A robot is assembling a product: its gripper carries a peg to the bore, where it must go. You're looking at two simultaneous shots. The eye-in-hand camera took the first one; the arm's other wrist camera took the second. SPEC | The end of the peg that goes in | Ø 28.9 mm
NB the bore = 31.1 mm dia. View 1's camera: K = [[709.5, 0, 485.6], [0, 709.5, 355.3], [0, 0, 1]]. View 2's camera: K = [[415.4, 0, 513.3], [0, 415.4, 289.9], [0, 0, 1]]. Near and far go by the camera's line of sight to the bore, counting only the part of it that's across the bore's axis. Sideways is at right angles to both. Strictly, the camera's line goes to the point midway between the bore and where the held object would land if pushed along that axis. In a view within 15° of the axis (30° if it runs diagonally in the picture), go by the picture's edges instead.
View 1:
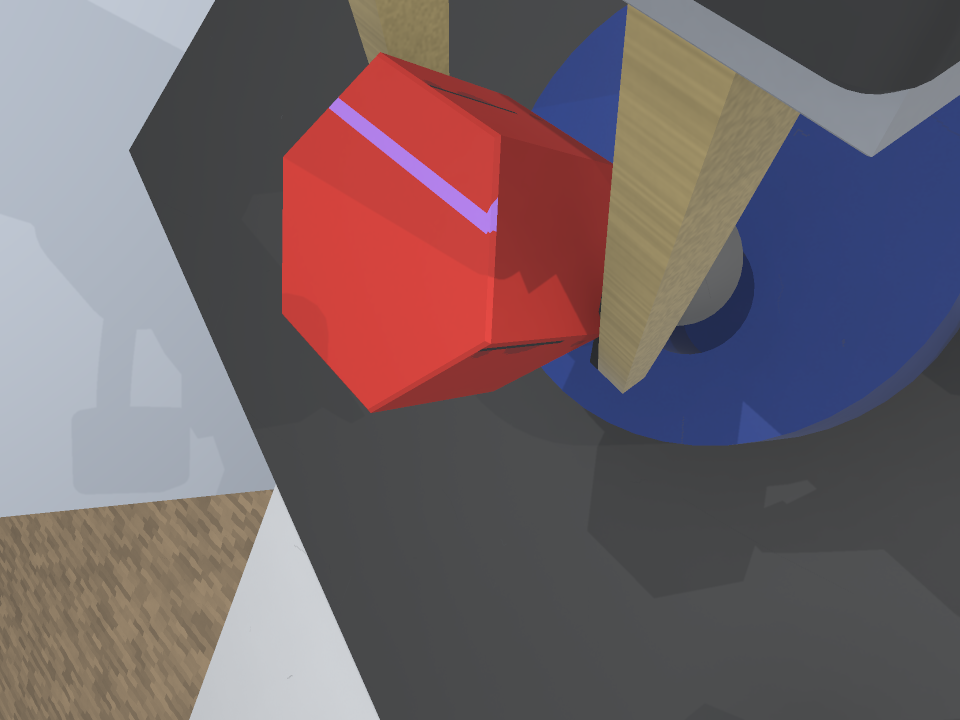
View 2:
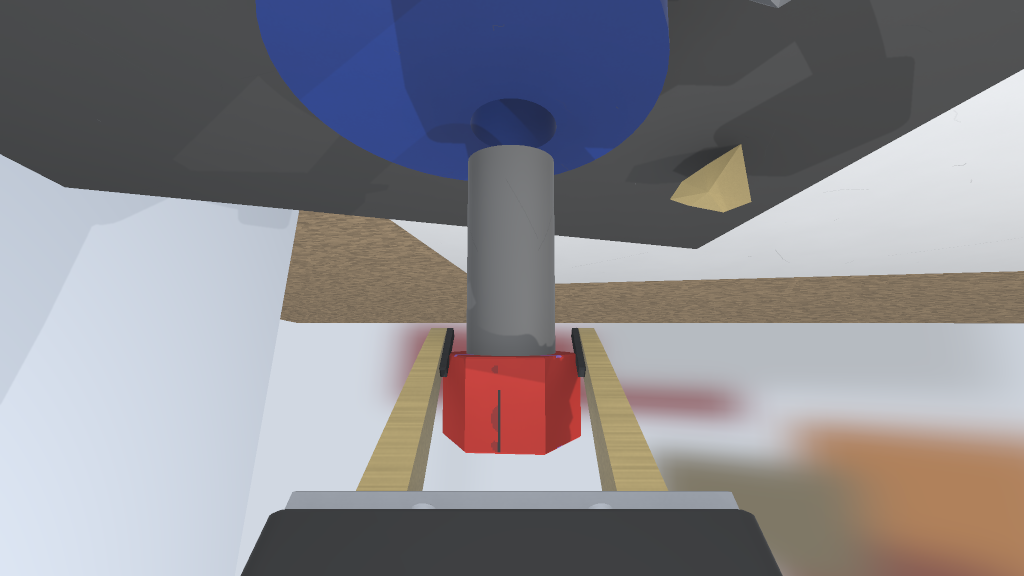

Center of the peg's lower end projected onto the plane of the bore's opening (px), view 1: (704, 273)
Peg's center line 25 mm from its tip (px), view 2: (510, 235)
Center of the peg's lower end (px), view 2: (511, 163)
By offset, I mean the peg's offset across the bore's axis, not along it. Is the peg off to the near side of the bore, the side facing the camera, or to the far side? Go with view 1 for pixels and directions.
near
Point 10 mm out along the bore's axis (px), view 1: (674, 285)
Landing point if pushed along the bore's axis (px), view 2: (513, 117)
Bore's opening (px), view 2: (513, 127)
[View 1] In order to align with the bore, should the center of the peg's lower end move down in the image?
Yes
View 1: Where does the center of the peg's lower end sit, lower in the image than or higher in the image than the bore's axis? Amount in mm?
5.4 mm higher
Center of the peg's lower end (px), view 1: (678, 260)
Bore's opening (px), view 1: (689, 291)
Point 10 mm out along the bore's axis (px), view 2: (512, 152)
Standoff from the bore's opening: 17.6 mm
